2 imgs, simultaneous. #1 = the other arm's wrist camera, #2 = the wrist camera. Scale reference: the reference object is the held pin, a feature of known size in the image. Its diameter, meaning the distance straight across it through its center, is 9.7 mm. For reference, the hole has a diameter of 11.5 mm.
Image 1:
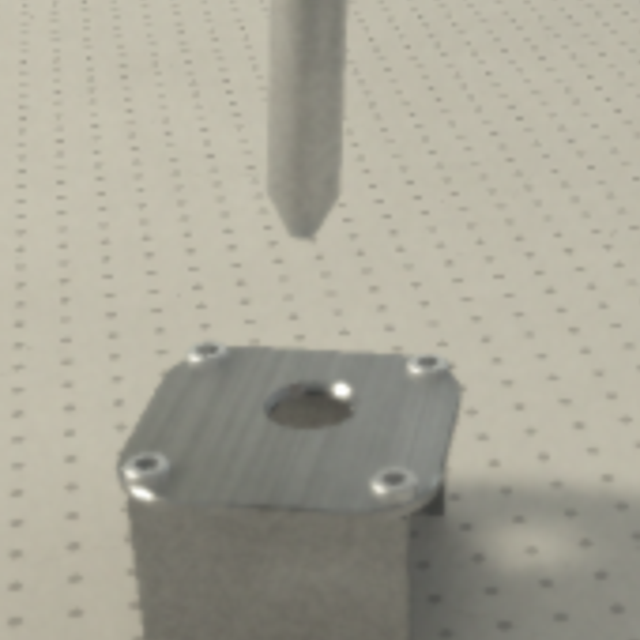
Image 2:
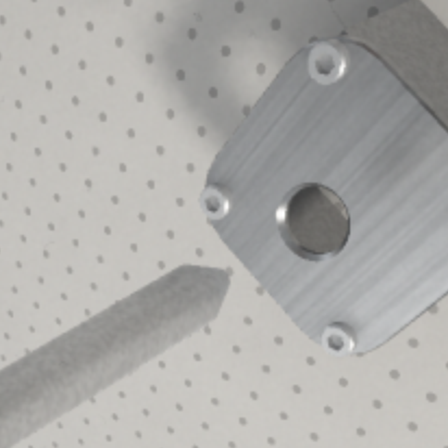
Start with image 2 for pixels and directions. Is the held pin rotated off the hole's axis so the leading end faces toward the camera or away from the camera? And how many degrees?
Toward, 9 degrees
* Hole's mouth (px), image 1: (311, 404)
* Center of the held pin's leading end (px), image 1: (302, 234)
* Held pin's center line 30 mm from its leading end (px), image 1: (309, 5)
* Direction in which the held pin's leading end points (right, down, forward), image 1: [-0.08, 0.93, 0.36]
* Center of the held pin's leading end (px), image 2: (221, 278)
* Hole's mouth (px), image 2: (312, 222)
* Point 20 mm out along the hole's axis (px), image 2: (244, 265)
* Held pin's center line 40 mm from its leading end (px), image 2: (17, 401)
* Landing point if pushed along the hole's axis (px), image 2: (312, 221)
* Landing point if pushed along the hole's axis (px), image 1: (312, 405)
